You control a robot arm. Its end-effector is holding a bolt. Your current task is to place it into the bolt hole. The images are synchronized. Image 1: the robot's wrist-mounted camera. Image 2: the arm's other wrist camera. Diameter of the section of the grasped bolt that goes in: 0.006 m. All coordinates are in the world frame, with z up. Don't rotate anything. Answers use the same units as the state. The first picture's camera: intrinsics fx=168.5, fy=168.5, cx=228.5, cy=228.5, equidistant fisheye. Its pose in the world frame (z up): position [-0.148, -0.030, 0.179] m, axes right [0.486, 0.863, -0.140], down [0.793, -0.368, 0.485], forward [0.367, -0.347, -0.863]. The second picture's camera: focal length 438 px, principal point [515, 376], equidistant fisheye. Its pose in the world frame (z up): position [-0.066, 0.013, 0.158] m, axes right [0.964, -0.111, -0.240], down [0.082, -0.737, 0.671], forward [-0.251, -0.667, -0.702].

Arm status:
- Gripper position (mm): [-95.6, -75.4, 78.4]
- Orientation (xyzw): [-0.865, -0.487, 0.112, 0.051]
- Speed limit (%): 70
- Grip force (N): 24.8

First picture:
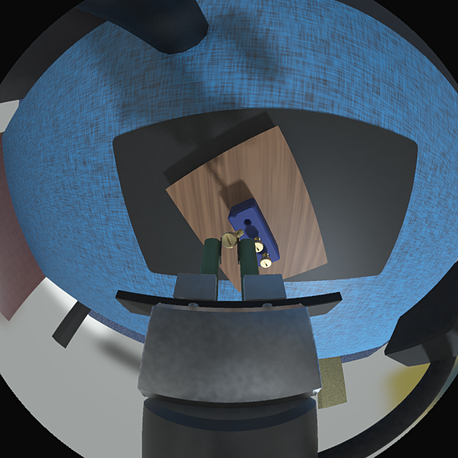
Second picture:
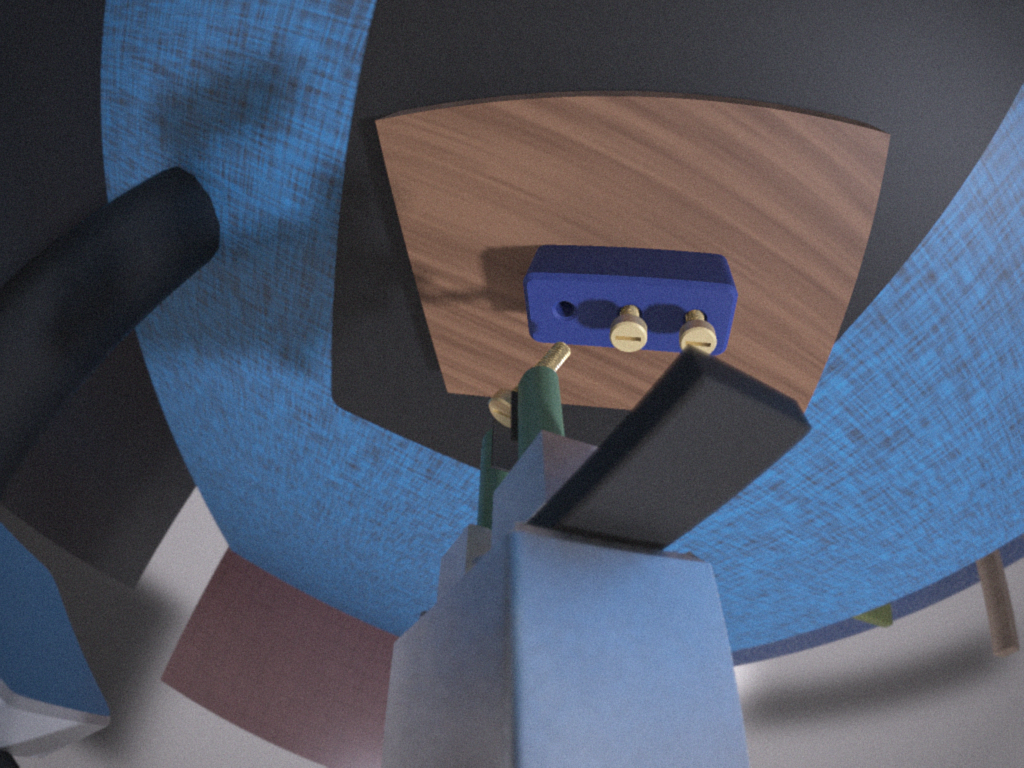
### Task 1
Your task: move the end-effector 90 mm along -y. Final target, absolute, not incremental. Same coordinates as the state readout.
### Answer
[-95.6, -165.4, 78.4]
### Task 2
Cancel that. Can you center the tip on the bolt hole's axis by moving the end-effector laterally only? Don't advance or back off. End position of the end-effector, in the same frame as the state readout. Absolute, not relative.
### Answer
[-96.6, -69.0, 78.4]
